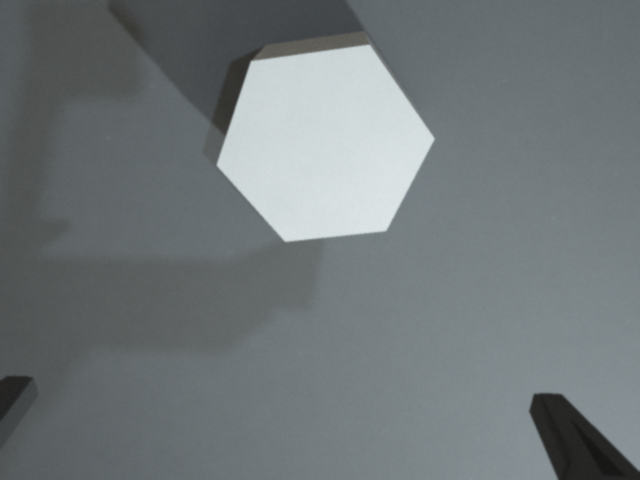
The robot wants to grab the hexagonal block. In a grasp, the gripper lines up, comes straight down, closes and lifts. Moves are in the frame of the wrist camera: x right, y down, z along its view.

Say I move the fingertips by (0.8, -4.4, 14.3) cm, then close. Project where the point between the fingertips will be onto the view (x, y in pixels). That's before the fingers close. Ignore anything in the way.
(318, 216)

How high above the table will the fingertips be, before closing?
1.1 cm

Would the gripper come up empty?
Yes

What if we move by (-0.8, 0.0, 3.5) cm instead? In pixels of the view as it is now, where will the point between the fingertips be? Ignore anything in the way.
(260, 356)

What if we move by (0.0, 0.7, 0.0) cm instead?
(281, 424)

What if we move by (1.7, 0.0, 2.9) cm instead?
(351, 361)
